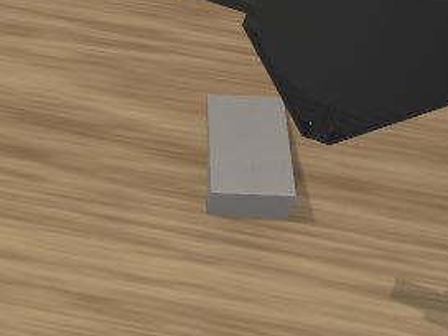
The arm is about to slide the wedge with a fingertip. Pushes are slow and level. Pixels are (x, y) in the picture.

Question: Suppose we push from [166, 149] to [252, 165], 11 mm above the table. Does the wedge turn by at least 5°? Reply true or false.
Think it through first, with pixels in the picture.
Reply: In the picture, it goes mostly right.
The center of mass is at [247, 163].
The push's line passes through the center of mass.
Pushing right, through the center of mass, slides it with almost no turn.
Answer: false
